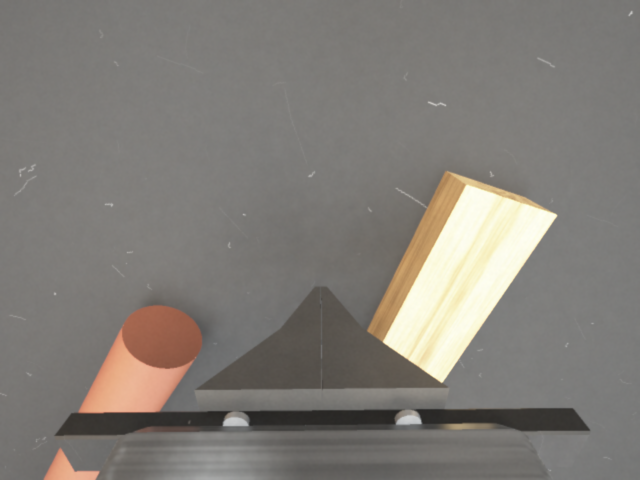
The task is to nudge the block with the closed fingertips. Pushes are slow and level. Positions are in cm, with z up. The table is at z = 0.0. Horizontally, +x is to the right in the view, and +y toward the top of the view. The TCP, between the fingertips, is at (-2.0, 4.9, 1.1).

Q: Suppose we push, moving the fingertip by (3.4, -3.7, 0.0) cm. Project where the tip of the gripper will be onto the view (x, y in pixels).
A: (401, 366)

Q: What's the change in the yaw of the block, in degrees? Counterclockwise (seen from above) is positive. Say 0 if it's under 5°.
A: 22
